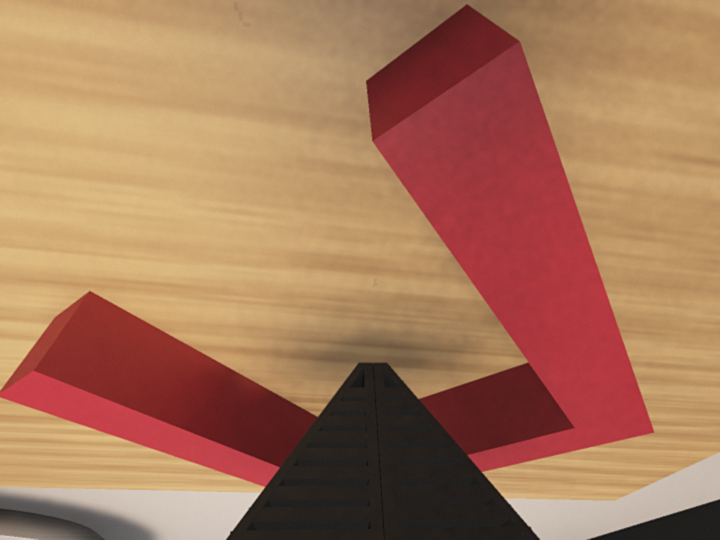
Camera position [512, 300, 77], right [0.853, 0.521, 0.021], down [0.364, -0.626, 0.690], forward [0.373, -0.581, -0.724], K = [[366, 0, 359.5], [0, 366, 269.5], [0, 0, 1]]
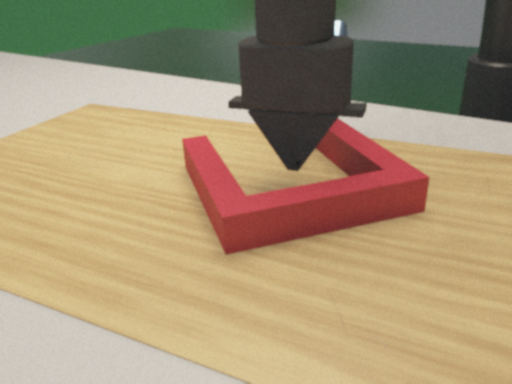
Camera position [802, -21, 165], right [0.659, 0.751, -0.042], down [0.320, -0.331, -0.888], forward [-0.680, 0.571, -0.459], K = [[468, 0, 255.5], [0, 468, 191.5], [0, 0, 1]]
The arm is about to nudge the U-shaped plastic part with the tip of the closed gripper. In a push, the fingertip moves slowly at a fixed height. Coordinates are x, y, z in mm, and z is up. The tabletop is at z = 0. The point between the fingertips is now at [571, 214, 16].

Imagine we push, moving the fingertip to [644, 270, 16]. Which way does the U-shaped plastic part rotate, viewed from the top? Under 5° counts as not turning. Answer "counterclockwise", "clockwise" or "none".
clockwise

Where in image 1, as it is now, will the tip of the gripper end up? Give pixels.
[677, 352]

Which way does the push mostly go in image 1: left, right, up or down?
right
